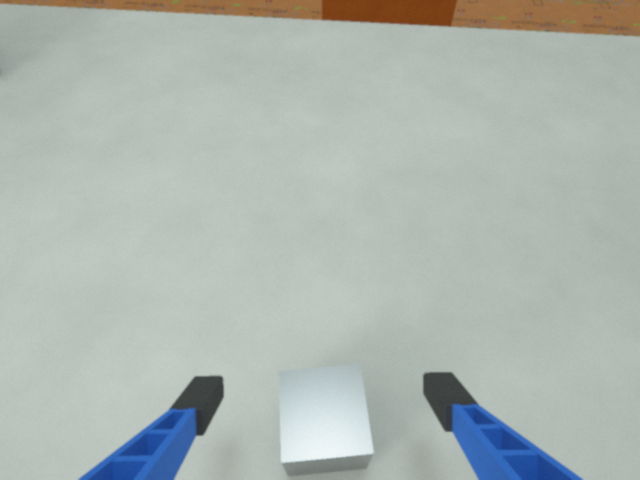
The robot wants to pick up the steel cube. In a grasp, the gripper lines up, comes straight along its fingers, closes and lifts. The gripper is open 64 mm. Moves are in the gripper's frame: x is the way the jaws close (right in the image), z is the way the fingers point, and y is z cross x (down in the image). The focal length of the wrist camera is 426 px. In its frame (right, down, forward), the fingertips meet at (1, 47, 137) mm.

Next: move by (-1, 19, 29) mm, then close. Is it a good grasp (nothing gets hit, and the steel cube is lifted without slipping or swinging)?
Yes.

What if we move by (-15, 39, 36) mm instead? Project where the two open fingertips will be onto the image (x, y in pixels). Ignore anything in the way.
(209, 444) and (364, 441)

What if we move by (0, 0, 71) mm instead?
(256, 328) and (388, 326)

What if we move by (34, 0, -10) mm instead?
(329, 398) and (543, 394)

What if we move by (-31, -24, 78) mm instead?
(196, 279) and (323, 277)
